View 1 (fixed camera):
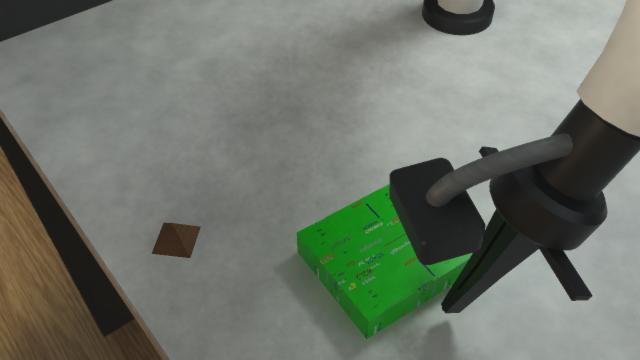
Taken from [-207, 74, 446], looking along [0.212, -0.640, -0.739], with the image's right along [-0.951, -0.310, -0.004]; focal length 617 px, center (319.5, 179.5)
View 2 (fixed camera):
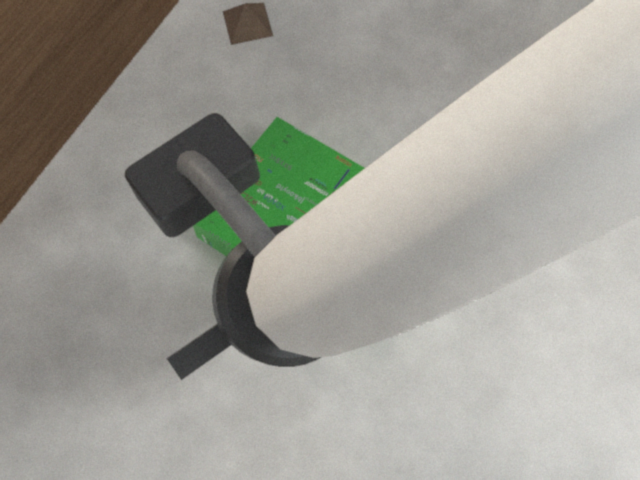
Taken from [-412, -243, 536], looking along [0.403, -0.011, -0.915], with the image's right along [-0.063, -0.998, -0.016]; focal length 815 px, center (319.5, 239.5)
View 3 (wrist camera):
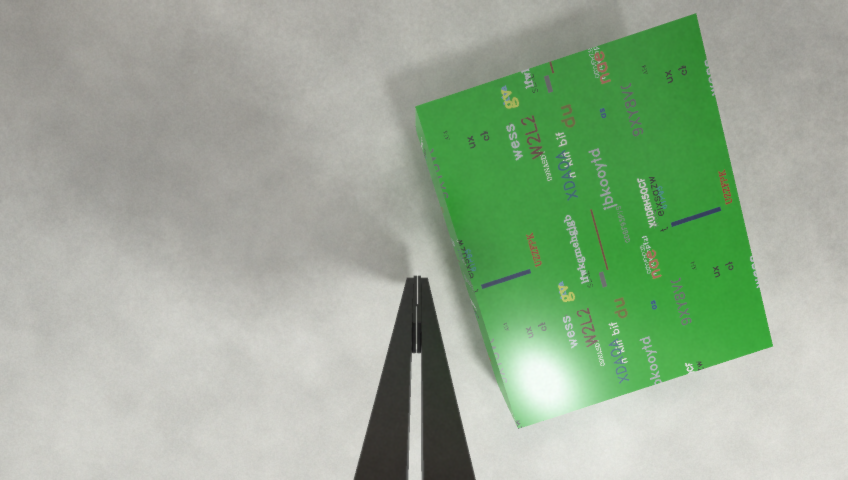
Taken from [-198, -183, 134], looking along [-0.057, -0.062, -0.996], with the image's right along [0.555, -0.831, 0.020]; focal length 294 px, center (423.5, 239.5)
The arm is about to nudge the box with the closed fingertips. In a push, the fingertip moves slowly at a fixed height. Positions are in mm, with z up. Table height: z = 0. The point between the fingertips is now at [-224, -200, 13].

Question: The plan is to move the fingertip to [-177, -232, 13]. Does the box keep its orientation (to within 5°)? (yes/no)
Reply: yes

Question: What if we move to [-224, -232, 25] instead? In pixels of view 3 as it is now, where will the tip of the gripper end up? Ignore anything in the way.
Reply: [488, 343]

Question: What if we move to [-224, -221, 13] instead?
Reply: [459, 317]

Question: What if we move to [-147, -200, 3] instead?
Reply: [514, 139]

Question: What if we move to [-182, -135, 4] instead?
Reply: [345, 120]
